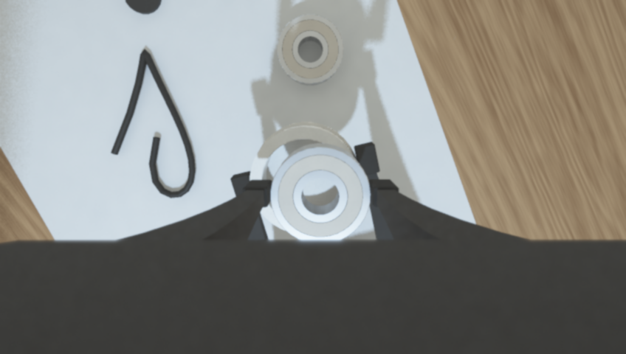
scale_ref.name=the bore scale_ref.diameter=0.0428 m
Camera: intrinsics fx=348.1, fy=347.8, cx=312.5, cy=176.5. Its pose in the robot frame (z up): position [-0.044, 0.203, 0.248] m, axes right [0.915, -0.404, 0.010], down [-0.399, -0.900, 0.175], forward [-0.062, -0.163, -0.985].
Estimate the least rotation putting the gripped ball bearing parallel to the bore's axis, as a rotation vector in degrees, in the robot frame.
[-1, 0, 0]
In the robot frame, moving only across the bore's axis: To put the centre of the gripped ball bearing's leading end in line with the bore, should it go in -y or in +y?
+y
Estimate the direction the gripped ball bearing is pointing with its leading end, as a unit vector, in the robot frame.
[0.04, 0.01, -1.00]
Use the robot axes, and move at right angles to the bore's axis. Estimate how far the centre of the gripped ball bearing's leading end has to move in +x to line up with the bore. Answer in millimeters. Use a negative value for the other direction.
-7
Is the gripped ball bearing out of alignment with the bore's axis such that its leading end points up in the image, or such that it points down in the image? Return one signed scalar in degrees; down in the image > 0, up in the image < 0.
-1
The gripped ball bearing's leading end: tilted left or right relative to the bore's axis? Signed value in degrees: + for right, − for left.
0
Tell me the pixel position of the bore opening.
(304, 182)
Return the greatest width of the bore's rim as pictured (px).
85 px
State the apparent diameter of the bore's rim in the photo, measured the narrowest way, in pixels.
83 px
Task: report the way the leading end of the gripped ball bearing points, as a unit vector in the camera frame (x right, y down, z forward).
[0.02, -0.20, 0.98]
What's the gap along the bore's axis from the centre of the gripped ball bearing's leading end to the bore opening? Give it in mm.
Unclear from nearly end-on: about 2 to 20 mm. A side view would help.
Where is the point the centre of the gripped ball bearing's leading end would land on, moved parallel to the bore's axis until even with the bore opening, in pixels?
(320, 183)
